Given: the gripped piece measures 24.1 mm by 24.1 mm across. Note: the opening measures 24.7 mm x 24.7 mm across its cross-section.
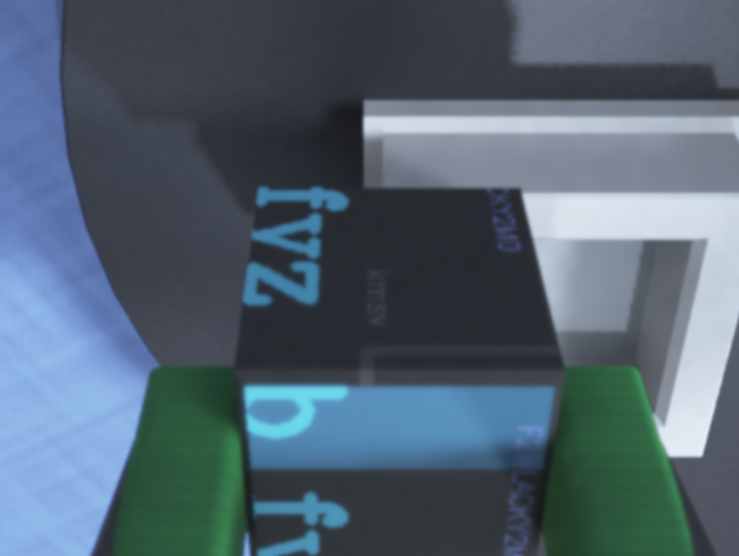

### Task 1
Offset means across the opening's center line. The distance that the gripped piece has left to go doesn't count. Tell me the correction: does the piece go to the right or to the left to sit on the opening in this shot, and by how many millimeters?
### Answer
To the right, 16 millimeters
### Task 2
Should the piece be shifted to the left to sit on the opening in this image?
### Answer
No
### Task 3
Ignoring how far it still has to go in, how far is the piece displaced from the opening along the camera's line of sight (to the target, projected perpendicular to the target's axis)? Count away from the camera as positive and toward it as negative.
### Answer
-13 mm
